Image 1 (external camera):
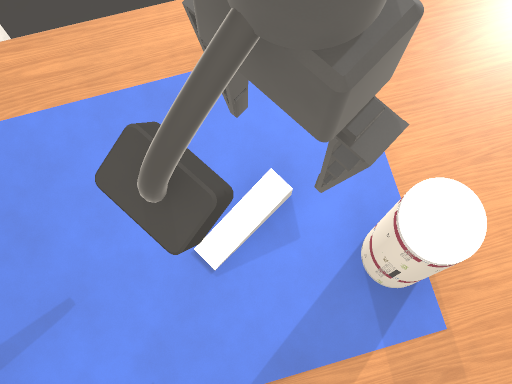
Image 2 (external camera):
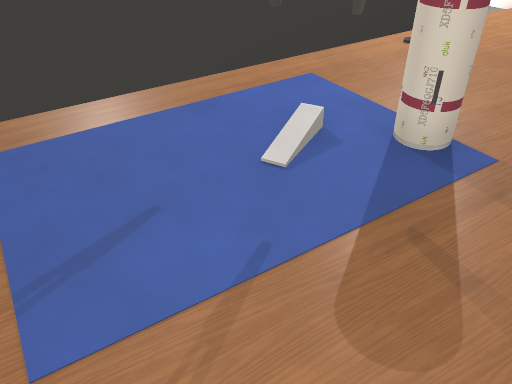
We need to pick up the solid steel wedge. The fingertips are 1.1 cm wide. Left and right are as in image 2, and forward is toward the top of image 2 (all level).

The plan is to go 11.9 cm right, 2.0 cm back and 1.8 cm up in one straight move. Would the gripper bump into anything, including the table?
Yes.
